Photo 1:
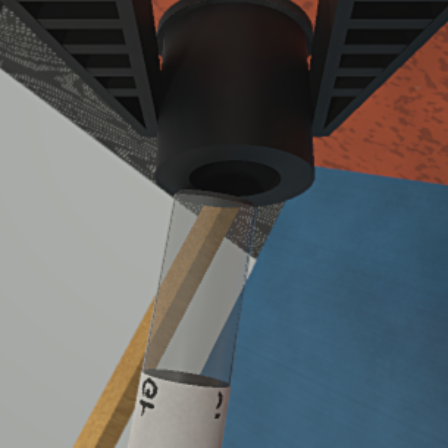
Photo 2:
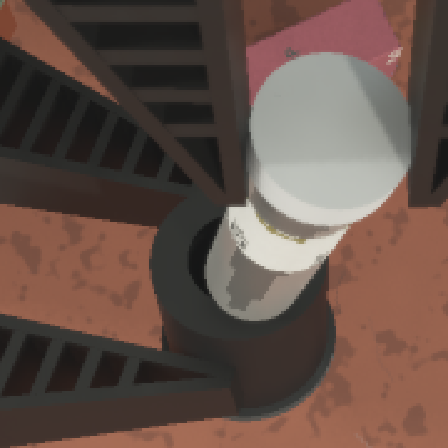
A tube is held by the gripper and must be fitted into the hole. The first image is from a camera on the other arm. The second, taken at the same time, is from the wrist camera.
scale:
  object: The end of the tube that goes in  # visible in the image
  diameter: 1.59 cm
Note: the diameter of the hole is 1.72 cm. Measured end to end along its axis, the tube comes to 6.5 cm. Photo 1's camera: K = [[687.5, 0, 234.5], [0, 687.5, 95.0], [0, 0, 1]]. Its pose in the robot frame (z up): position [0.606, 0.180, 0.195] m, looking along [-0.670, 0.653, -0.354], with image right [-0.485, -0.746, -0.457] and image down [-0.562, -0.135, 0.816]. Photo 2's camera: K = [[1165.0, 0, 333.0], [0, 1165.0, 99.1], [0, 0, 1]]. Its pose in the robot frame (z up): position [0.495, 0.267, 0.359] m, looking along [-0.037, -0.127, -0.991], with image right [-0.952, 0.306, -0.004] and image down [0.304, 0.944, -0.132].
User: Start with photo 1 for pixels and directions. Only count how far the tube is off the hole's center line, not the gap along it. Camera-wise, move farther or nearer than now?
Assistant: Nearer
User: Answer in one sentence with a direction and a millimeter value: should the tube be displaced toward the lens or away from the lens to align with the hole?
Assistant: It should be displaced 3.6 mm toward the lens.
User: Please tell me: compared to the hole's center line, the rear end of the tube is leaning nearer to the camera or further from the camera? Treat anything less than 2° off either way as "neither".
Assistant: Further
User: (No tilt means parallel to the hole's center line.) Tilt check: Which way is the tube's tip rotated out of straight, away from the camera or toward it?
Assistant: The tip is rotated 14° toward the camera.
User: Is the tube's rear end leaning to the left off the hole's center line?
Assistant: Yes
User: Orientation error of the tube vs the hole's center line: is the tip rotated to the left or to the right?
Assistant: Right
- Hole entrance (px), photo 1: [235, 179]
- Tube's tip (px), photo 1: [216, 197]
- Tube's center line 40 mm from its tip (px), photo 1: [178, 425]
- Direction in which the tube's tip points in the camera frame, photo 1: [0.16, -0.95, 0.27]
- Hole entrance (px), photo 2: [239, 256]
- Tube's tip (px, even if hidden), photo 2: [253, 273]
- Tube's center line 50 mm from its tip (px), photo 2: [309, 173]
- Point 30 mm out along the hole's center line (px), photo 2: [226, 160]
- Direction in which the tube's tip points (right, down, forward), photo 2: [-0.20, 0.39, 0.90]
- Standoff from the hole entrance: 2.2 mm
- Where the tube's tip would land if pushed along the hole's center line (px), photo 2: [253, 280]
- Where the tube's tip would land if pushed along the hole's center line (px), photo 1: [216, 186]
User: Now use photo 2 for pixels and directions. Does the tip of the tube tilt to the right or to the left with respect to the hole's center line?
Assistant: Left
